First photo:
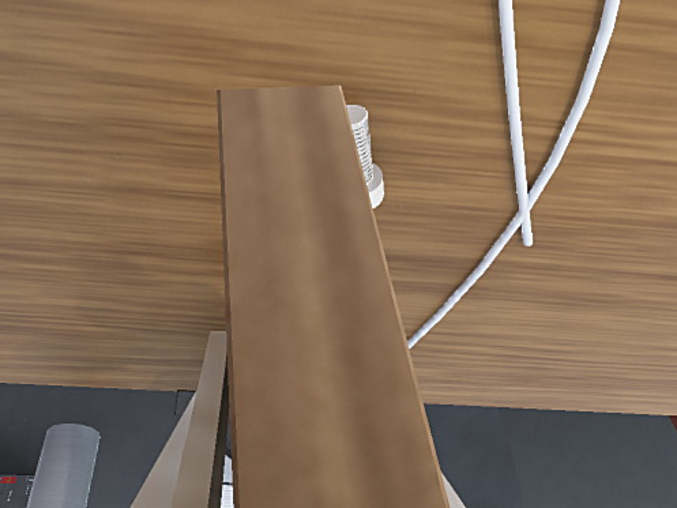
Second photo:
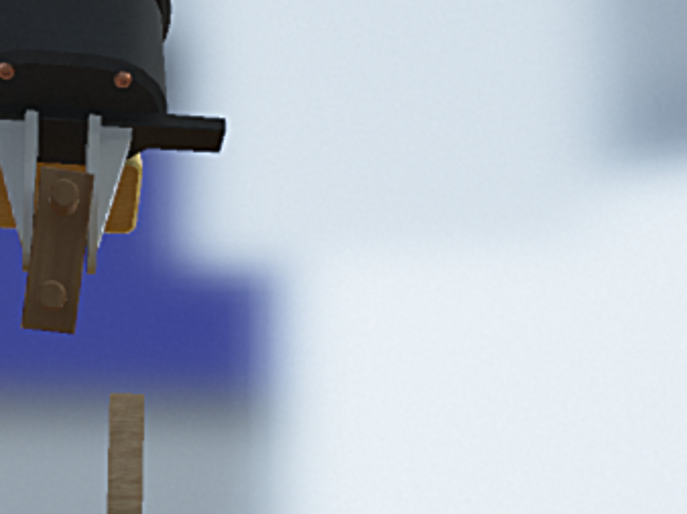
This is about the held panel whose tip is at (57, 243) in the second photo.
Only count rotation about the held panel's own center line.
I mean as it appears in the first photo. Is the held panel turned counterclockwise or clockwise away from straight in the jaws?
counterclockwise
